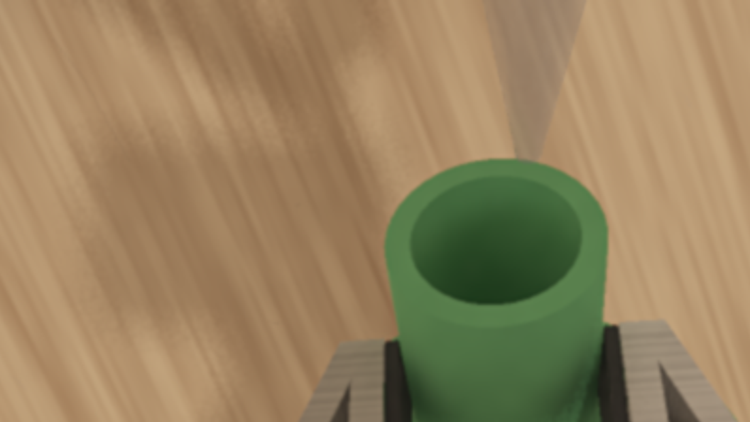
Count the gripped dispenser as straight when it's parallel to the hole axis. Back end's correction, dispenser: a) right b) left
b

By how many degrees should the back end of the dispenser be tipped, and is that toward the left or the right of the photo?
3°, toward the left.

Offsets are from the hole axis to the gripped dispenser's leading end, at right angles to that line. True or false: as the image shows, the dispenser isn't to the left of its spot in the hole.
True

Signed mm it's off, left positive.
-3.1 mm

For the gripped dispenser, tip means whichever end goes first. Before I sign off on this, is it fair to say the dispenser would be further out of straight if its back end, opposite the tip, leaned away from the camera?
Yes

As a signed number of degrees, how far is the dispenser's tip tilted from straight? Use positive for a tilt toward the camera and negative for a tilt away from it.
+3°
